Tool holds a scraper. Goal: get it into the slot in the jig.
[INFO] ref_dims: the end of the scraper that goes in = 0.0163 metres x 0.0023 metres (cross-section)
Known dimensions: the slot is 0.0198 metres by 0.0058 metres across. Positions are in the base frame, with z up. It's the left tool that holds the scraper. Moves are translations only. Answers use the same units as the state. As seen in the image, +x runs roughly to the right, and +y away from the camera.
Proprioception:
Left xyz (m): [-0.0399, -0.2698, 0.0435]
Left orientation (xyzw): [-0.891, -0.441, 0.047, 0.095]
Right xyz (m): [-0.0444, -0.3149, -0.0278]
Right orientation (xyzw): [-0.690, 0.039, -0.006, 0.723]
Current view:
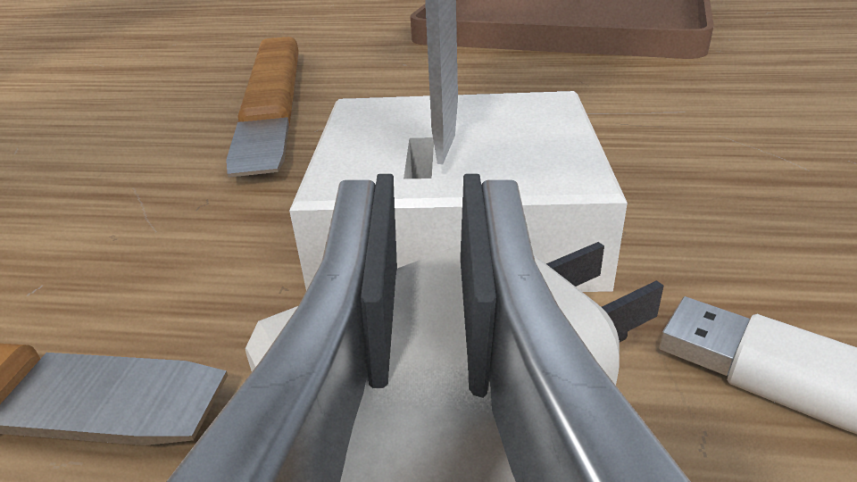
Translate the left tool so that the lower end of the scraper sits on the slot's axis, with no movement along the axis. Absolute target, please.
[-0.0456, -0.2655, 0.0435]
